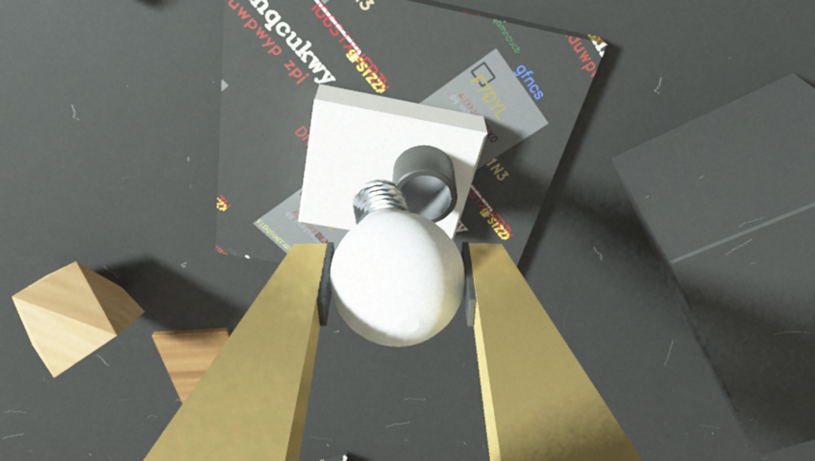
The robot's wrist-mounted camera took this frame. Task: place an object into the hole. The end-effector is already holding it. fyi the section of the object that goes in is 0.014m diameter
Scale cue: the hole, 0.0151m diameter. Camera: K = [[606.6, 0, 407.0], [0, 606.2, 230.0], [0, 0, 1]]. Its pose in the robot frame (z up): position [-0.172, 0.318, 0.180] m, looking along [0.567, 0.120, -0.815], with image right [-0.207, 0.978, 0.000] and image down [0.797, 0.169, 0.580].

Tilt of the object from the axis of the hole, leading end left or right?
left

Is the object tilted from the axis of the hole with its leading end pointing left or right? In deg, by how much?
10 deg left

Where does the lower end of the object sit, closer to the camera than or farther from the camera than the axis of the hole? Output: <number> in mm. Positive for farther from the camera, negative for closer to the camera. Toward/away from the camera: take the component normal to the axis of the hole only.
-7.7

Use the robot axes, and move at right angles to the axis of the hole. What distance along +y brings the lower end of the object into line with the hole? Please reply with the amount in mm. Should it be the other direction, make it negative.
13.7

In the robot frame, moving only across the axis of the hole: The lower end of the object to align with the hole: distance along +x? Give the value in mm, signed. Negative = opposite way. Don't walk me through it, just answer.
5.1

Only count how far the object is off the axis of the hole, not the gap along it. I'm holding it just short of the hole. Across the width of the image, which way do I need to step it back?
To the right.

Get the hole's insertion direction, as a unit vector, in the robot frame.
[0.00, 0.00, -1.00]

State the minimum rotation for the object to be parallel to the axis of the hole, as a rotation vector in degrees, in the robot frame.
[10, 1, 0]

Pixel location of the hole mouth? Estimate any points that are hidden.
(424, 198)

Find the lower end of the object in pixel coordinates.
(378, 200)

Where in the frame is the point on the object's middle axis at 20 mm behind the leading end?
(389, 247)

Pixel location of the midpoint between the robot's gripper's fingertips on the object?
(398, 253)

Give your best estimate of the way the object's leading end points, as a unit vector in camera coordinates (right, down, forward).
[-0.17, -0.58, 0.80]

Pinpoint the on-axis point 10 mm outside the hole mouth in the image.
(425, 218)

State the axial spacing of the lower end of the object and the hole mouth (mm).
13.4

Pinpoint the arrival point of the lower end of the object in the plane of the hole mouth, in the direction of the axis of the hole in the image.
(380, 174)
